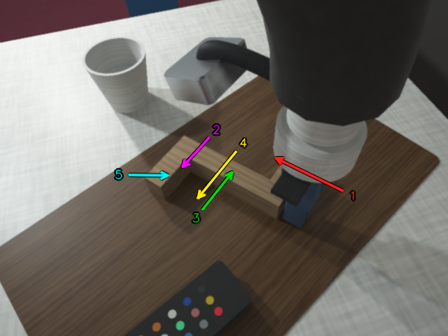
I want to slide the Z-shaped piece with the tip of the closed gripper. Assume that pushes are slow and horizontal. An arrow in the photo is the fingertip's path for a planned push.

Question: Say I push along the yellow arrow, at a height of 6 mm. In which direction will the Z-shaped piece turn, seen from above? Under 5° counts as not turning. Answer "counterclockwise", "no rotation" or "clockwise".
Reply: counterclockwise
